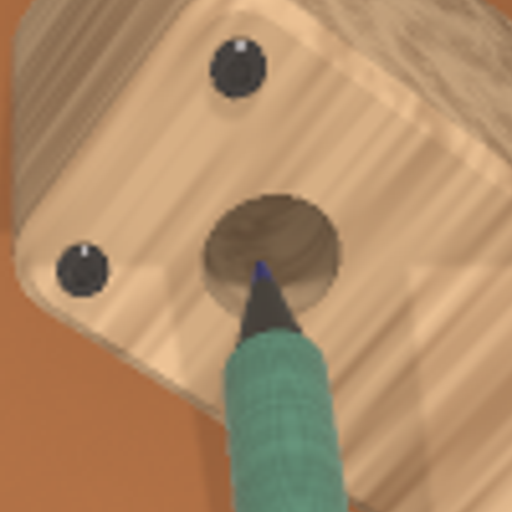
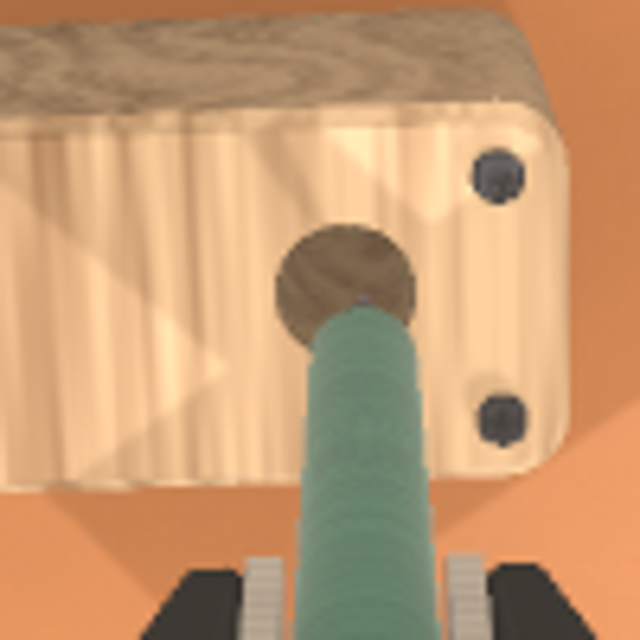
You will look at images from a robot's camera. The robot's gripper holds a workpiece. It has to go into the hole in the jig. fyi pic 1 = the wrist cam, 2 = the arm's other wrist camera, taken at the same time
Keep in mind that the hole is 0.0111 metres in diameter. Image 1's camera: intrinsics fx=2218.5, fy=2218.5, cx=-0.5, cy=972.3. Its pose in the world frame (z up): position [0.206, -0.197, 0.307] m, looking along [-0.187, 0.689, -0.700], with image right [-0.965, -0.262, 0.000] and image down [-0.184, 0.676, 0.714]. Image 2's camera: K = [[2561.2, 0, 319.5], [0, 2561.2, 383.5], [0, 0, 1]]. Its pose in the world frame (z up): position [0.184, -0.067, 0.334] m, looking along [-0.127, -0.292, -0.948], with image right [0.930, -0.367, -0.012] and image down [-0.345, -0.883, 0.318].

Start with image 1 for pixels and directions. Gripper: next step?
It's lined up and straight, so guide it straight in.

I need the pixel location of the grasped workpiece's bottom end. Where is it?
(260, 264)

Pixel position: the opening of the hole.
(270, 260)

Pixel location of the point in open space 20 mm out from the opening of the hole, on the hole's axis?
(294, 392)

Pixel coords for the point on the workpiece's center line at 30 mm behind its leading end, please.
(288, 484)

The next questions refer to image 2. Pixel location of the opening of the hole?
(345, 292)

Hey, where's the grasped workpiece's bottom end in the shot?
(362, 300)

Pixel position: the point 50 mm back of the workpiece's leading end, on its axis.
(365, 521)

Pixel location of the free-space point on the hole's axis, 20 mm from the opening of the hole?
(345, 373)

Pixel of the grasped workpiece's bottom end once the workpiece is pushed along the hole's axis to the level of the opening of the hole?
(362, 292)

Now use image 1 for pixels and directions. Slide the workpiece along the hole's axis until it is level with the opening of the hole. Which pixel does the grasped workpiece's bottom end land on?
(258, 250)
